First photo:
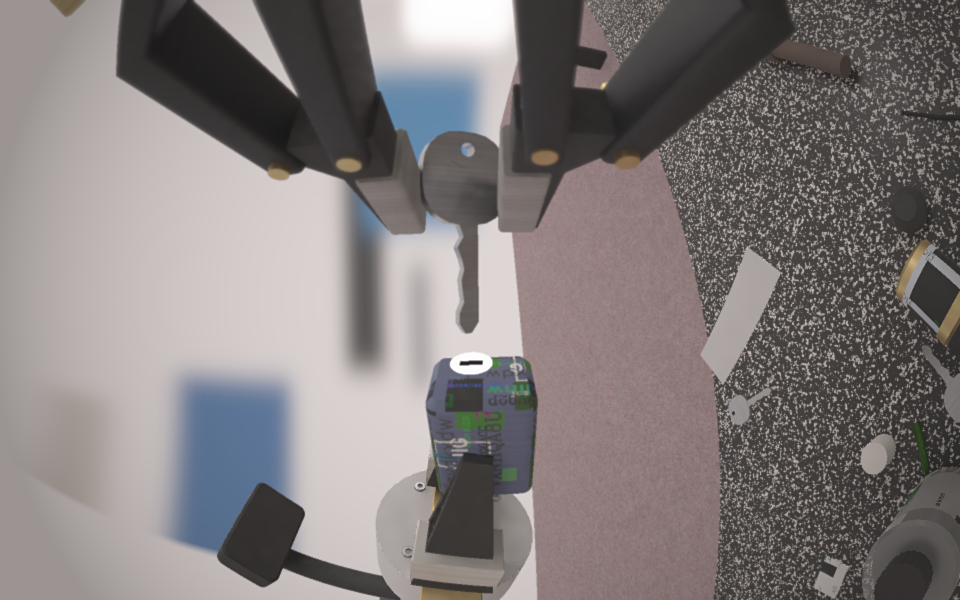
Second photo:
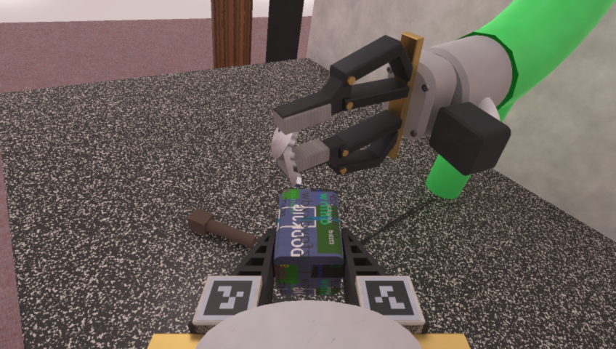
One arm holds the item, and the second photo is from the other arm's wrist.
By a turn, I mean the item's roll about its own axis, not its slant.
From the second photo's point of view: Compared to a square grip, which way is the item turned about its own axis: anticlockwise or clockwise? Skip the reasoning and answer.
clockwise
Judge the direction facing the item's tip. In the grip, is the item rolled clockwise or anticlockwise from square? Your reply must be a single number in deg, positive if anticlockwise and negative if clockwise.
-31
